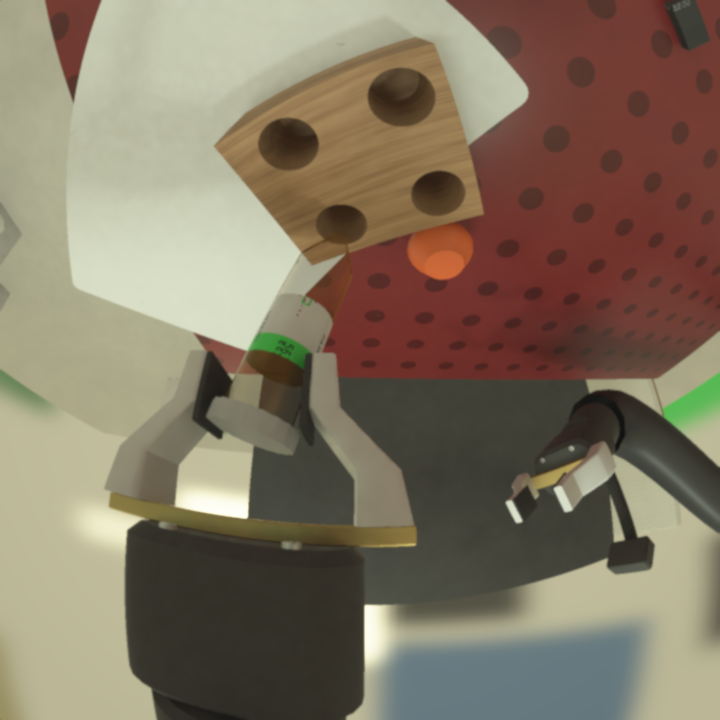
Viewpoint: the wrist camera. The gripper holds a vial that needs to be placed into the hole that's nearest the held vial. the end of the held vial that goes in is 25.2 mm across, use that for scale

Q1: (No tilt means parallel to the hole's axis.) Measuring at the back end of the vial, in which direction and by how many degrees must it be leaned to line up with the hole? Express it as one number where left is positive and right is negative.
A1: -15°
